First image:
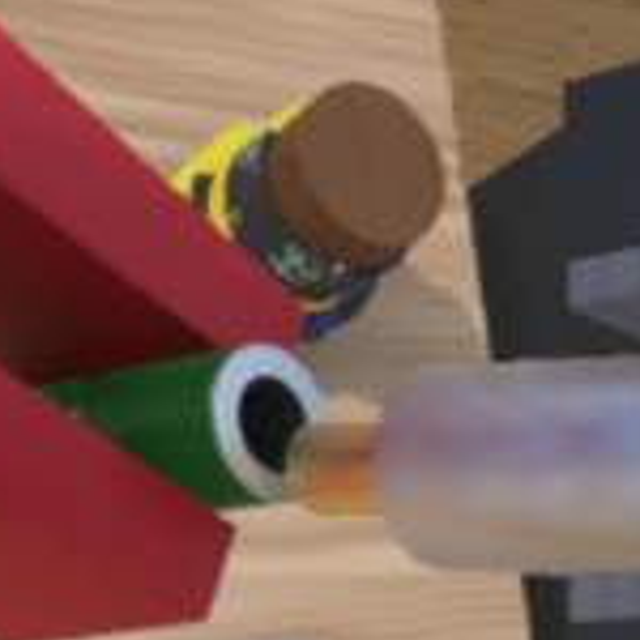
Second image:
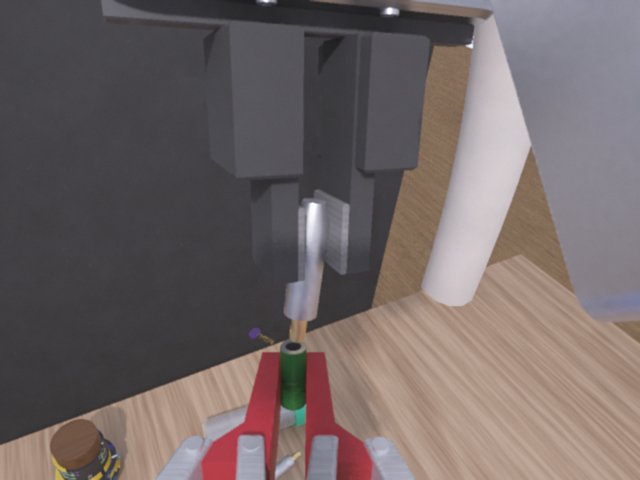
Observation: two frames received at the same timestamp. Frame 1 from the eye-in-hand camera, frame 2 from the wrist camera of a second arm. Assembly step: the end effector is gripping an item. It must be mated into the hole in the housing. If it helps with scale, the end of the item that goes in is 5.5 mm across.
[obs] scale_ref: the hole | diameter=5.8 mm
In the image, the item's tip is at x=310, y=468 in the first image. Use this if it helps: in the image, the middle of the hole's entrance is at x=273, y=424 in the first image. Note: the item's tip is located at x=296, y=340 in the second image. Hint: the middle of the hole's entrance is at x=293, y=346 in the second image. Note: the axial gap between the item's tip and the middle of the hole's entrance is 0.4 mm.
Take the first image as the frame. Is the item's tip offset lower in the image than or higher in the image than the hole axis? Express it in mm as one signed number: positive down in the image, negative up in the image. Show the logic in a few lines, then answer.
Leading end at x=310, y=468, hole at x=273, y=424
Gap along the axis ≈ 0.4 mm
Pushed straight in, it lands at x=305, y=469
Its miss has a component of 49.5 px down in the image
Scale that way ≈ 17.26 px/mm
Offset = 49.5 / 17.26 = 2.9 mm
So: 2.9
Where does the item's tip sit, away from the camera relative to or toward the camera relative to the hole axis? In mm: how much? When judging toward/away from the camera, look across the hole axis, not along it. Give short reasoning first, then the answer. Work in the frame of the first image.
The first image: leading end at x=310, y=468, hole at x=273, y=424
The second image: leading end at x=296, y=340, hole at x=293, y=346
Let g be the gap along the axis, d the offset away from the first image's camera, and s the offset downward in the first image
s ≈ 2.9 mm
In the first image it looks 1.6 mm out along the axis: 0.71 g + 0.71 d - 0.01 s = 1.6
In the second image it looks 1.2 mm across the axis (right is positive): -0.6 d + 0.8 s = 1.2
Solving: g = 0.4 mm, d = 1.9 mm
So: away, 1.9 mm
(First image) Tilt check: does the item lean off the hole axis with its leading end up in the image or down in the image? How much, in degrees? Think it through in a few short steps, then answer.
Leading end at x=310, y=468
20 mm back along its center line: x=566, y=469
If it were straight, that would be at x=573, y=431
The difference has a component of 35.9 px down in the image
At about 18.87 px/mm, that's 35.9 / 18.87 = 1.9 mm
Its tail end leans asin(1.9 / 20) = 5° that way, so its leading end points up in the image
So: up, 5°
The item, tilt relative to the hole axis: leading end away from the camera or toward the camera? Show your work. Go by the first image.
Leading end at x=310, y=468
20 mm back along its center line: x=566, y=469
If it were straight, that would be at x=573, y=431
The difference has a component of 11.4 px toward the camera
At about 10.69 px/mm, that's 11.4 / 10.69 = 1.1 mm
Its tail end leans asin(1.1 / 20) = 3° that way, so its leading end points away from the camera
So: away
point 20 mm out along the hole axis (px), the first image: x=538, y=381
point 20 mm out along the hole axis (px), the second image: x=293, y=294
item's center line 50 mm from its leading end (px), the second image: x=314, y=203
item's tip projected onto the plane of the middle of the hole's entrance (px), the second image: x=296, y=341
